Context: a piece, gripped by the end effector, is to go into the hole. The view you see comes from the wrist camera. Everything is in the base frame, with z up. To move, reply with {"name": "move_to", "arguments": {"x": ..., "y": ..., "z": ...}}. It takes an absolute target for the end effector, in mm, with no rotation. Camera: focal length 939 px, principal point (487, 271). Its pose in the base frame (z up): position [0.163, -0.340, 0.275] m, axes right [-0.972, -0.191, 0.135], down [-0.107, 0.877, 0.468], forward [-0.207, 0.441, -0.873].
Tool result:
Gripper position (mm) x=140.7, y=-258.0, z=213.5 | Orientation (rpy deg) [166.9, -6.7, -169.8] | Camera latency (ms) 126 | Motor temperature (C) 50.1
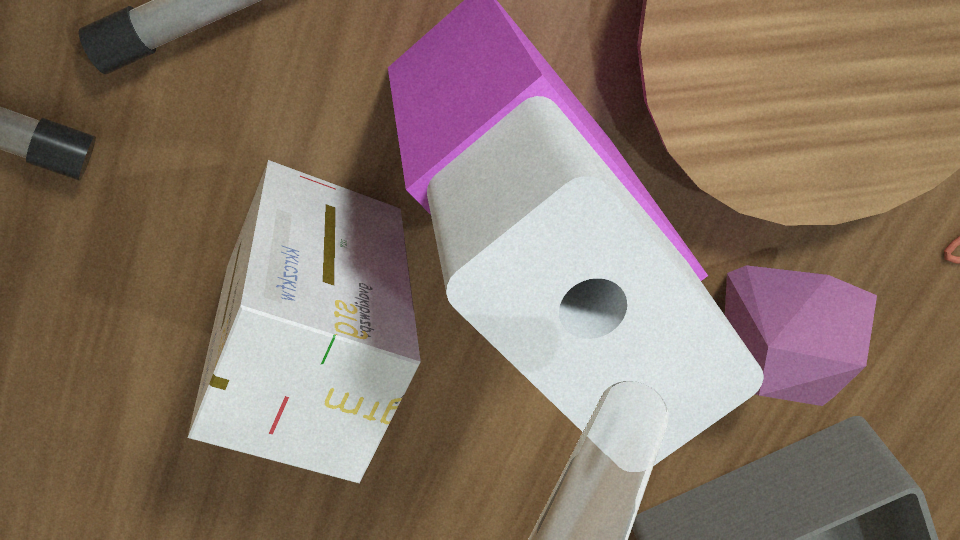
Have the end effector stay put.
{"name": "move_to", "arguments": {"x": 140.7, "y": -258.0, "z": 213.5}}

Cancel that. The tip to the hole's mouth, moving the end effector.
{"name": "move_to", "arguments": {"x": 143.7, "y": -263.8, "z": 191.7}}
